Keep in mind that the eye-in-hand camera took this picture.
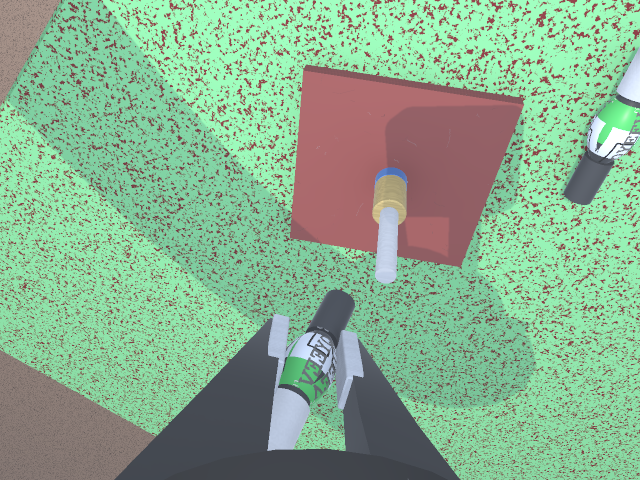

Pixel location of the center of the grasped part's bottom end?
(340, 301)
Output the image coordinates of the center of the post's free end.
(385, 275)
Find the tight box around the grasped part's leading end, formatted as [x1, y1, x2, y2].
[325, 289, 355, 313]
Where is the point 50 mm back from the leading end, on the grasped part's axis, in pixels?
(290, 401)
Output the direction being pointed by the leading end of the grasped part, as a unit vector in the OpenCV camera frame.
[0.35, -0.55, 0.75]
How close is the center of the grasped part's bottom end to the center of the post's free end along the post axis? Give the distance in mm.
4.5 mm
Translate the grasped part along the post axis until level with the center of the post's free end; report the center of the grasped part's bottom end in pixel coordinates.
(341, 293)
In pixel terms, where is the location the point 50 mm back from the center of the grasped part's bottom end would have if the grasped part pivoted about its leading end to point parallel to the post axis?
(323, 413)
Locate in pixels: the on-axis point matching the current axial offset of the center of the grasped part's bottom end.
(385, 283)
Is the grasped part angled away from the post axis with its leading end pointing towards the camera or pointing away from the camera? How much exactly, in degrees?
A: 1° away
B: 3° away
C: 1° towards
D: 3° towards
B
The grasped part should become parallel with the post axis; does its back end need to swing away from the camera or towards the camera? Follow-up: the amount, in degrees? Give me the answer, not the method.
away, 3°
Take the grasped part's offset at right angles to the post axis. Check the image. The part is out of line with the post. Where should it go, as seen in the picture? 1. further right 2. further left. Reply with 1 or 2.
1
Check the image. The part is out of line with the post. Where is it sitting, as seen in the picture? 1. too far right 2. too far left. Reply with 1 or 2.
2
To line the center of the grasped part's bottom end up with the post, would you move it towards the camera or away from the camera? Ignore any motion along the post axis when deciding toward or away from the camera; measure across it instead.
towards
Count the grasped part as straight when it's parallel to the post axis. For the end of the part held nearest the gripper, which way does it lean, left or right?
left
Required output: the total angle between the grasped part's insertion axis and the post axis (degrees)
13°
